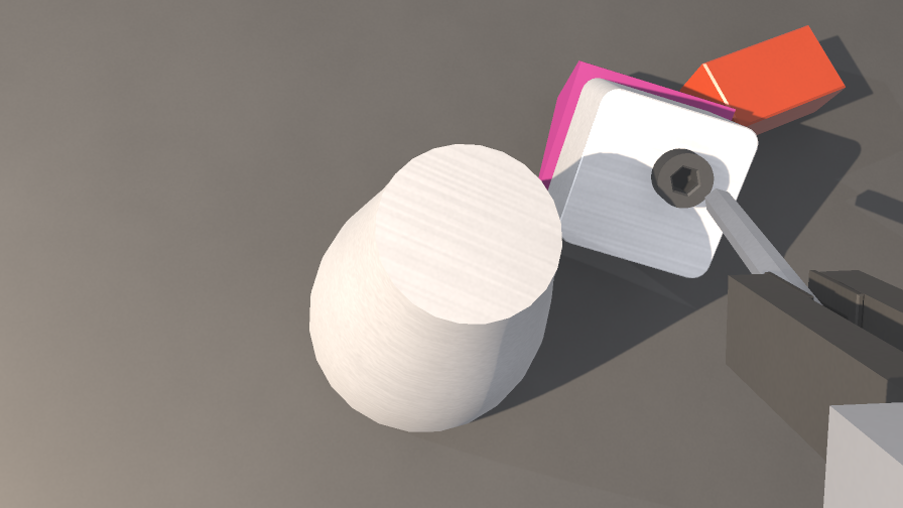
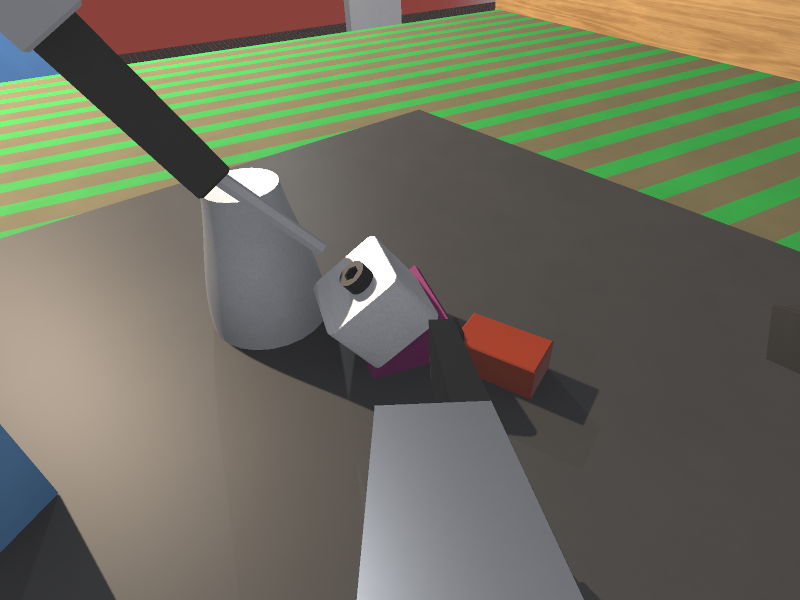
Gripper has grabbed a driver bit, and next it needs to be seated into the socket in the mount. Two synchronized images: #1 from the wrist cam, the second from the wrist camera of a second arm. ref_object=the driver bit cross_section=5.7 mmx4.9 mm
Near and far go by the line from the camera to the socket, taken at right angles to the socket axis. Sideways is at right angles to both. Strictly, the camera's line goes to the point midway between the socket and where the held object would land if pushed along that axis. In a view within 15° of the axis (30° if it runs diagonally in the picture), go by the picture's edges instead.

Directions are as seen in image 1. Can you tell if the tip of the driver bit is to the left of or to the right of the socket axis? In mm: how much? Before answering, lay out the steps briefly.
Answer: Tip at [717, 200], socket at [685, 181]
Gap along the axis ≈ 19.1 mm
Pushed straight in, it lands at [693, 182]
Its miss has a component of 7.4 px to the right
Scale that way ≈ 4.31 px/mm
Offset = 7.4 / 4.31 = 1.7 mm
Final answer: right, 1.7 mm

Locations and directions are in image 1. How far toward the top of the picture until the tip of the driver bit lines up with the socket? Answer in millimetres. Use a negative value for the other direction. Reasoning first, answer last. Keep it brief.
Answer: Tip at [717, 200], socket at [685, 181]
Gap along the axis ≈ 19.1 mm
Pushed straight in, it lands at [693, 182]
Its miss has a component of 1.2 px toward the bottom of the picture
Scale that way ≈ 4.24 px/mm
Offset = 1.2 / 4.24 = 0.3 mm
Final answer: 0.3

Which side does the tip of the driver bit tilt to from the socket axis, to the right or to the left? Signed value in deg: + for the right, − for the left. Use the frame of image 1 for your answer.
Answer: 2

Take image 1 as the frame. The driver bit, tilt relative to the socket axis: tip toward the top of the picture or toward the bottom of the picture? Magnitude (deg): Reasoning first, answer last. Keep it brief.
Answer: Tip at [717, 200]
30 mm back along its center line: [757, 253]
If it were straight, that would be at [767, 238]
The difference has a component of 15.9 px toward the bottom of the picture
At about 5.49 px/mm, that's 15.9 / 5.49 = 2.9 mm
Its tail end leans asin(2.9 / 30) = 6° that way, so its tip points toward the top of the picture
Final answer: up, 6°
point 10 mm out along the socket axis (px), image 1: [697, 190]
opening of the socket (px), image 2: [351, 273]
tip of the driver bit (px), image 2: [322, 249]
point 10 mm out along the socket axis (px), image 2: [335, 259]
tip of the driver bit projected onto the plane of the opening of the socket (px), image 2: [352, 275]

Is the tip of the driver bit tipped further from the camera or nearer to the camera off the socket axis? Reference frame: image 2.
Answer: nearer

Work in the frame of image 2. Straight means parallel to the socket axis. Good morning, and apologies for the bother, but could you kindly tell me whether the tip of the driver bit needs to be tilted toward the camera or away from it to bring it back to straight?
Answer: Away

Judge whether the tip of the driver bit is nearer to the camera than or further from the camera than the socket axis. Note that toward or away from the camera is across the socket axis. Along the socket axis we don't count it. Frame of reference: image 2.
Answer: nearer

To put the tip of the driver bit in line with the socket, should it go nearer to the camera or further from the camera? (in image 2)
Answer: further
